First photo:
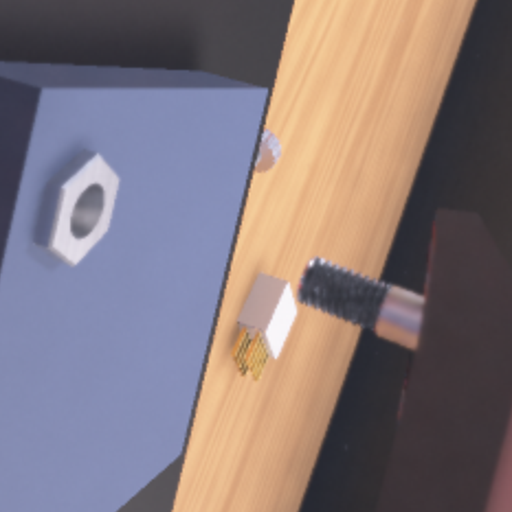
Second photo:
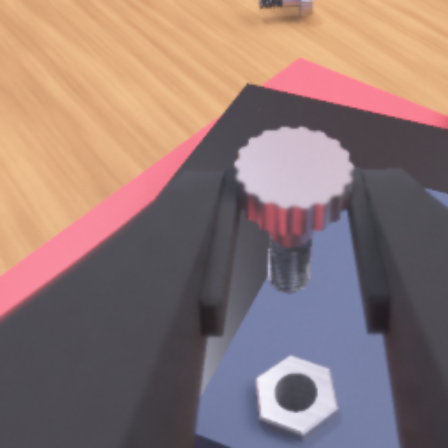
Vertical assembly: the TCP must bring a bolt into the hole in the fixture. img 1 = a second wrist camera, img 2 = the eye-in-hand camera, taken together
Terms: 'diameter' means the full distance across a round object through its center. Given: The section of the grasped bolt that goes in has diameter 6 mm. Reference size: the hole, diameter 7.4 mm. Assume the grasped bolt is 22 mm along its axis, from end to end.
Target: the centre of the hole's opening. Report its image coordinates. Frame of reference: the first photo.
(87, 211)

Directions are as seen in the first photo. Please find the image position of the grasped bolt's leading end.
(306, 278)

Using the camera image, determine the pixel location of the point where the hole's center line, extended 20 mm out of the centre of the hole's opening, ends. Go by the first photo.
(229, 257)

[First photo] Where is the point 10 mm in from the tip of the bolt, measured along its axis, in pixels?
(385, 309)

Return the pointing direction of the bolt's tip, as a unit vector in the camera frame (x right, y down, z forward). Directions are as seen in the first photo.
[-0.92, -0.29, 0.27]

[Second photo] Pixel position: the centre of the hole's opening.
(295, 392)

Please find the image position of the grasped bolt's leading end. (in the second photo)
(288, 277)

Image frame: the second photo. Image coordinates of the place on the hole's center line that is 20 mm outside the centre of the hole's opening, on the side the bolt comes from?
(294, 319)

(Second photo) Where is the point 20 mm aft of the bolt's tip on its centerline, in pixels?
(293, 176)

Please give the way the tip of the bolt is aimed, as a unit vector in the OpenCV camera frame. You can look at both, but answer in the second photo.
[-0.04, 0.76, 0.65]

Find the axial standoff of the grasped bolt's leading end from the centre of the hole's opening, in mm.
30.1 mm

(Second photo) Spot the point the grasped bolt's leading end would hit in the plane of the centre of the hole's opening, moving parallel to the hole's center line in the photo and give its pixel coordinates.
(291, 393)

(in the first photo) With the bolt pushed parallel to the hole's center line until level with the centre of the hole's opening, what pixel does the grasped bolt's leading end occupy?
(86, 207)

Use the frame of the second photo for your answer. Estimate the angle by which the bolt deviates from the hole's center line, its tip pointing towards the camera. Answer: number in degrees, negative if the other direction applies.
-2

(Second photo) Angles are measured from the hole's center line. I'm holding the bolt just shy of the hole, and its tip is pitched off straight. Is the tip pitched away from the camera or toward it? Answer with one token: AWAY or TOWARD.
AWAY

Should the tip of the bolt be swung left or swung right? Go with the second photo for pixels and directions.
It should be swung right.
